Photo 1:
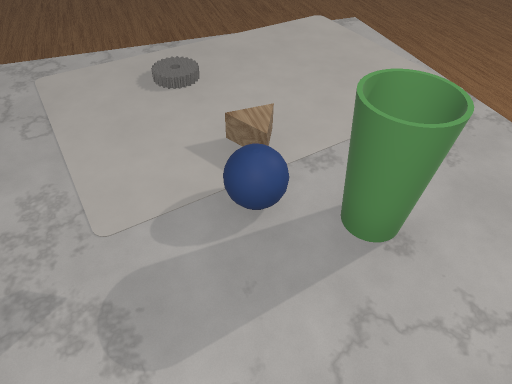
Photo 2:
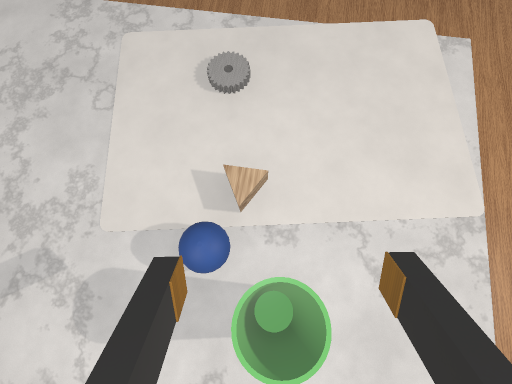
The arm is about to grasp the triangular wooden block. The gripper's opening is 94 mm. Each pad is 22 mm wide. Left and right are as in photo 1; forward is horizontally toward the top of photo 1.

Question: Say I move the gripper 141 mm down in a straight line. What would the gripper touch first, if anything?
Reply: Nothing
